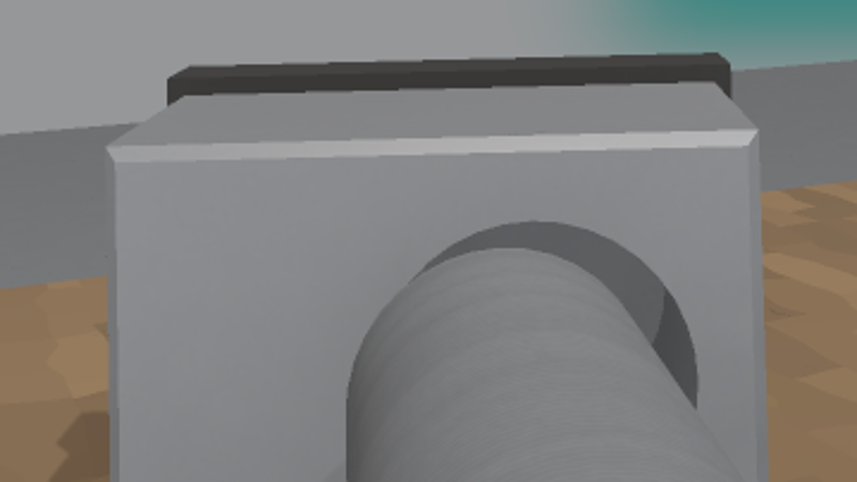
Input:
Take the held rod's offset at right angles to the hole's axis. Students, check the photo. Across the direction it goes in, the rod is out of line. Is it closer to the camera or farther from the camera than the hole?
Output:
Closer
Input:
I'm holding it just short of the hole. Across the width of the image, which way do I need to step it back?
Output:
To the right.
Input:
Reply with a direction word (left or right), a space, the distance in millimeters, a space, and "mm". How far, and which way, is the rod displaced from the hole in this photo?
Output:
left 2.8 mm
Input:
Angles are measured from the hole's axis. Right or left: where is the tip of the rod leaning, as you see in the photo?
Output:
left
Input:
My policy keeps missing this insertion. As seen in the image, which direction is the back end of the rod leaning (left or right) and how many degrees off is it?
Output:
Right, 8 degrees
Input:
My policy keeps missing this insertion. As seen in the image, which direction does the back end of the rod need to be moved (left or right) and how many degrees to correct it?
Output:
Left, 8 degrees
